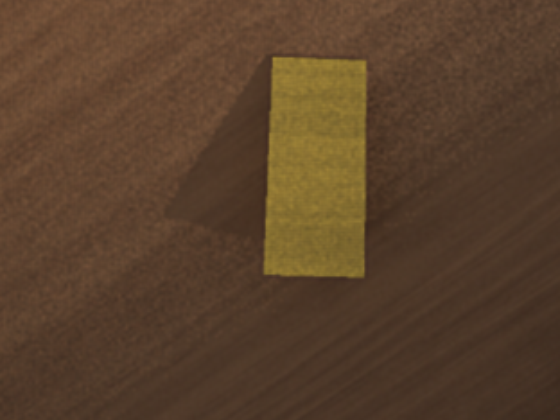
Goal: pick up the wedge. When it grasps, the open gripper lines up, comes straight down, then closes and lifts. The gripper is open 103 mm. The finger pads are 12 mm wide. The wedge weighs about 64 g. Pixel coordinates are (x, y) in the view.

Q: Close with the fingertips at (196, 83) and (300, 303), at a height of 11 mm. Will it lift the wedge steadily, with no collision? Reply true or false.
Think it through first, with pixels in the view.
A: Way in: clear.
The fingers overlap it by 30 mm from their tips.
They meet a corner or a slope.
That's too steep for friction to hold.
Answer: false
